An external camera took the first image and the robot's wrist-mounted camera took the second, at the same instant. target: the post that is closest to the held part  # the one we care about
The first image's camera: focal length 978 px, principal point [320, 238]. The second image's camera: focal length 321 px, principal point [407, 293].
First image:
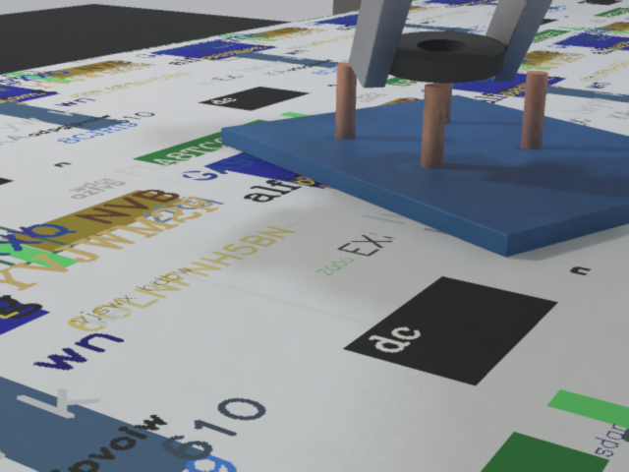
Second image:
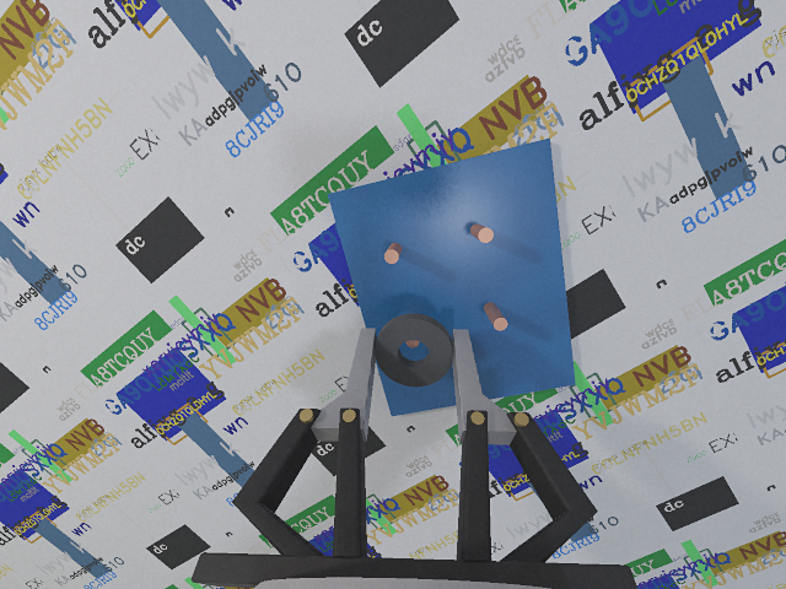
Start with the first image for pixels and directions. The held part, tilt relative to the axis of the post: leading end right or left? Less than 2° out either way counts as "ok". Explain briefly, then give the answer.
Leading end at [441, 66]
10 mm back along its center line: [442, 30]
If it were straight, that would be at [443, 29]
The difference has a component of 0.5 px left
At about 3.68 px/mm, that's 0.5 / 3.68 = 0.1 mm
Its tail end leans asin(0.1 / 10) = 1° that way, so its leading end points right
=> ok

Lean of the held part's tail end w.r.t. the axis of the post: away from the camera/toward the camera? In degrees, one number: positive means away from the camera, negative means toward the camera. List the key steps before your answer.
If it were straight, the held part would be seen about 81° from end-on
It's seen about 75° from end-on
Its tail end leans 81 - 75 = 6° toward the camera, so its leading end points away from the camera
=> -6
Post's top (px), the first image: [436, 85]
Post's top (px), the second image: [412, 341]
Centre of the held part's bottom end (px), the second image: [414, 347]
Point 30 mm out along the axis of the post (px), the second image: [410, 375]
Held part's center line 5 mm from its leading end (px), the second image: [413, 353]
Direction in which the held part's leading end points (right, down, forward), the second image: [0.10, -0.36, 0.93]
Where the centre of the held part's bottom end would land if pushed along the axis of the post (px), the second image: [414, 342]
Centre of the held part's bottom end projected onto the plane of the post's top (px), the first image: [440, 85]
